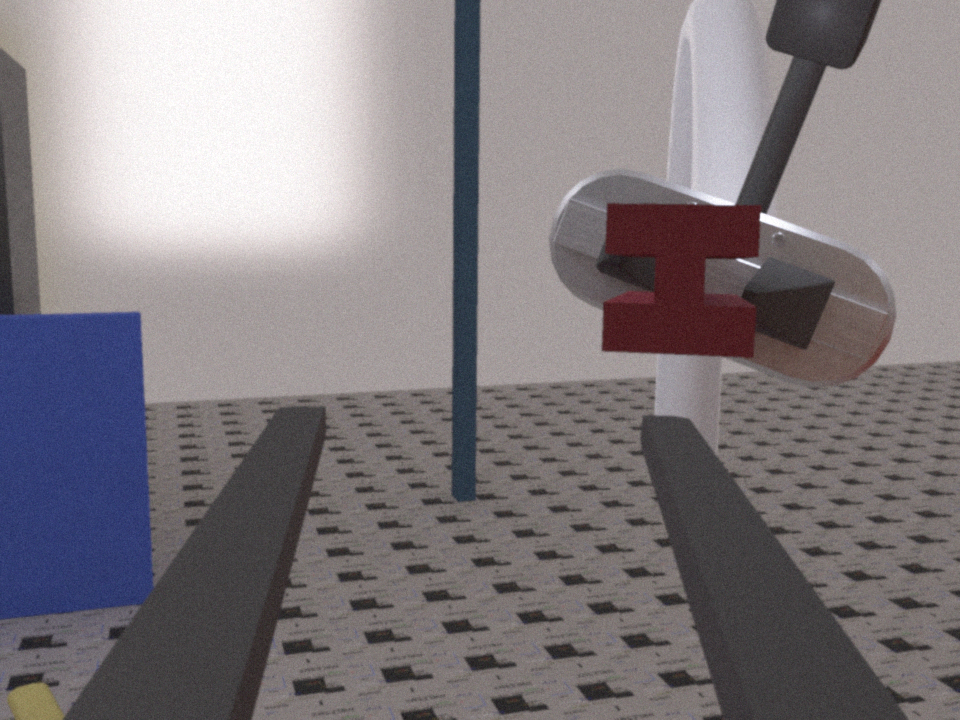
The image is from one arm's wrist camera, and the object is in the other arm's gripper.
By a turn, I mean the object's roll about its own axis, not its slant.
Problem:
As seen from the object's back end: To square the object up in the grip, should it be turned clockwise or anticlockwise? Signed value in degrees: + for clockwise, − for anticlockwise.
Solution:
-19.0
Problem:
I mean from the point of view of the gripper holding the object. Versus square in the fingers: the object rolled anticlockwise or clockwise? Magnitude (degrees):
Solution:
19.0° clockwise
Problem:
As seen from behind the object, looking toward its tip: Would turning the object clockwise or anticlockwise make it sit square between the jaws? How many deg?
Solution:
19.0° anticlockwise
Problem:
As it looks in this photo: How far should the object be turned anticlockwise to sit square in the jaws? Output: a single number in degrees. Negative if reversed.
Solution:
-19.0
